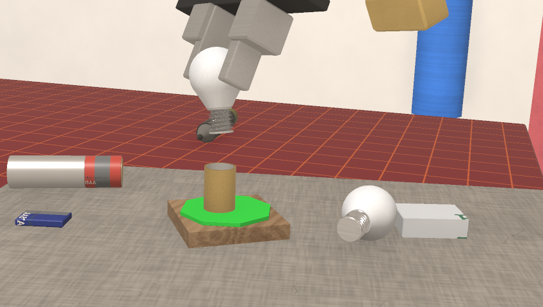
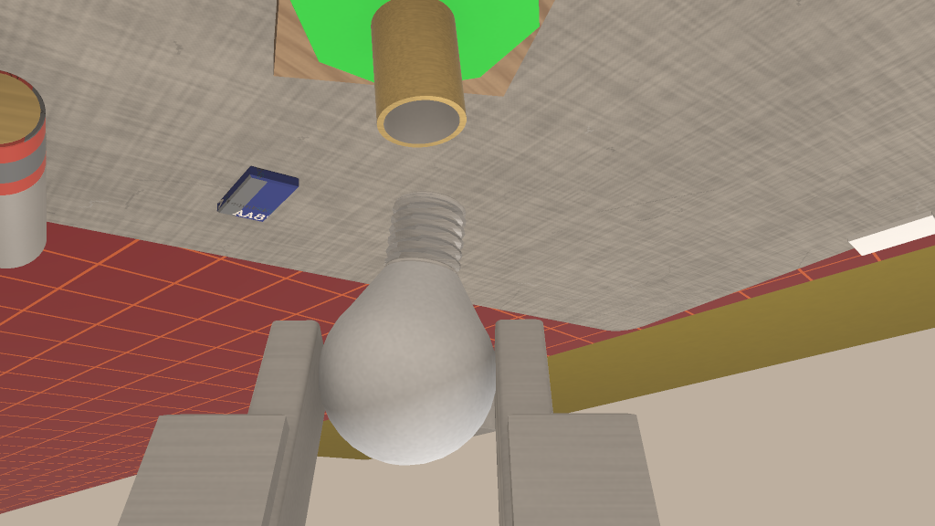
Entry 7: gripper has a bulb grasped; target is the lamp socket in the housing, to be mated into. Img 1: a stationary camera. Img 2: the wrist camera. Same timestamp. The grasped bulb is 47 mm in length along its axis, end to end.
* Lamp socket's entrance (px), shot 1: (220, 166)
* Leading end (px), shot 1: (221, 133)
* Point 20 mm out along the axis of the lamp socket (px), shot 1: (221, 131)
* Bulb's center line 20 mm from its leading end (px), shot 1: (218, 96)
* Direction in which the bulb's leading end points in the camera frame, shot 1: [0.07, 0.99, 0.07]
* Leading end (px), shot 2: (430, 207)
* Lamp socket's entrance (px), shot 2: (421, 123)
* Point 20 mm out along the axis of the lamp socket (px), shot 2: (430, 213)
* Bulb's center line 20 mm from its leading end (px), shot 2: (417, 308)
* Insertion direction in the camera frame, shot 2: [-0.09, -0.92, 0.38]
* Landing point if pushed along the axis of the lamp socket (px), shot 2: (422, 122)
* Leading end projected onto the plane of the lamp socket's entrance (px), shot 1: (220, 166)
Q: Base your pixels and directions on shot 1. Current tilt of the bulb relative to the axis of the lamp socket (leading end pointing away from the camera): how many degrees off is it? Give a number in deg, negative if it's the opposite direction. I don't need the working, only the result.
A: -9.8
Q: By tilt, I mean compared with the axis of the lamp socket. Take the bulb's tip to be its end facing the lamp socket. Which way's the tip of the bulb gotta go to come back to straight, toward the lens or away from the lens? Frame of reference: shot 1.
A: Away
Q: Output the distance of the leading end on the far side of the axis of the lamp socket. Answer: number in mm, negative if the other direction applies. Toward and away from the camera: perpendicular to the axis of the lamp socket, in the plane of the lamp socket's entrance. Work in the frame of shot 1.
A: 0
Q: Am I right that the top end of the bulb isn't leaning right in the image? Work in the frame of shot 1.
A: Yes
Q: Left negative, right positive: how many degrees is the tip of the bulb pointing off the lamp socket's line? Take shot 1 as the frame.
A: 5.7°
